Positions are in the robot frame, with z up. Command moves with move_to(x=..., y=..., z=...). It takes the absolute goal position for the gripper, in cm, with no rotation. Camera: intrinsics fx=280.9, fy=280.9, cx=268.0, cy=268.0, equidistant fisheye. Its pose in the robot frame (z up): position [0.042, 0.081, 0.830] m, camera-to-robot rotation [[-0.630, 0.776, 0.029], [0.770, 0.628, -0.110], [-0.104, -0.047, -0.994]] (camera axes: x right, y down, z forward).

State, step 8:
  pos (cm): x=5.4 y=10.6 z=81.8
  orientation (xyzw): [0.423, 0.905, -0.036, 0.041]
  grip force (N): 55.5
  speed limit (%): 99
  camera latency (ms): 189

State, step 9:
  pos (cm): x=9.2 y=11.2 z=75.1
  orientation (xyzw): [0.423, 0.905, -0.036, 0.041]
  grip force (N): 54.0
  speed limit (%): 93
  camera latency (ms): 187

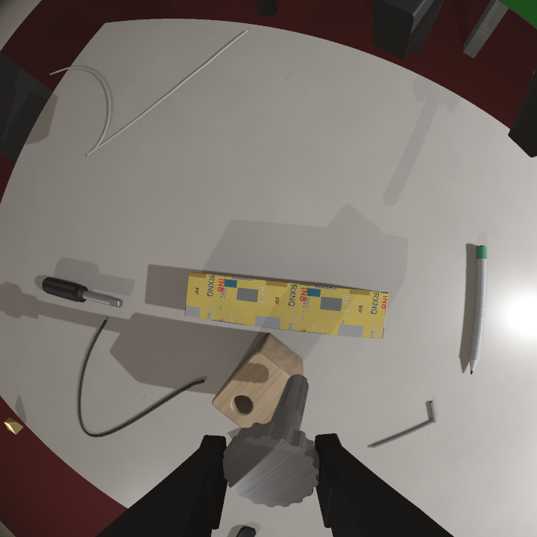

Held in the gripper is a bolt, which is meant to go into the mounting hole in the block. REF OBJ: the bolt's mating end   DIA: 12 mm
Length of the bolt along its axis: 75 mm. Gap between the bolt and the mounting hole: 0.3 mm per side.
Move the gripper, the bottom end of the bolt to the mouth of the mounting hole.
move_to(x=12.7, y=9.9, z=74.0)

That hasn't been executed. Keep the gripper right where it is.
move_to(x=9.2, y=11.2, z=75.1)

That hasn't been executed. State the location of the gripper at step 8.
x=5.4 y=10.6 z=81.8
